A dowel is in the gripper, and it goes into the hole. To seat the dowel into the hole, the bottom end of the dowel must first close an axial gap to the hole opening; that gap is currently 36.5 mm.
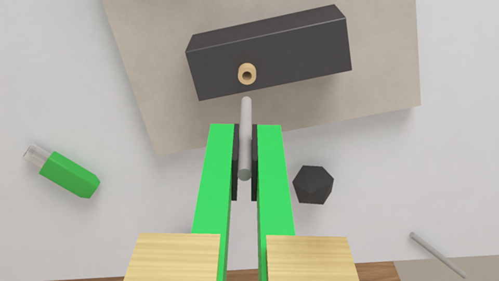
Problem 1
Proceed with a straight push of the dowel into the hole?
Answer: Yes. It's lined up and straight, so push it straight in.
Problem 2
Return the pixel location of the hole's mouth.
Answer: (247, 75)
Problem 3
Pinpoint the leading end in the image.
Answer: (246, 101)
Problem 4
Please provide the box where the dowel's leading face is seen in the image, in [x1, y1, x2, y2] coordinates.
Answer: [241, 96, 251, 106]
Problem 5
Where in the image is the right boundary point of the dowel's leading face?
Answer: (251, 101)
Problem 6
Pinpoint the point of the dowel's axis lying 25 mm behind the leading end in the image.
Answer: (245, 123)
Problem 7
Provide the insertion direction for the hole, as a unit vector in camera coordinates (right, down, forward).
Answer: [0.00, -0.45, 0.89]
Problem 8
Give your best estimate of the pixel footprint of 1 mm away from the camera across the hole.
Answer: 1.8
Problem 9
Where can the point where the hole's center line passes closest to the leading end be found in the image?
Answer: (246, 101)
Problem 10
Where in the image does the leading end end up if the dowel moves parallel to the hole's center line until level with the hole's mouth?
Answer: (246, 75)
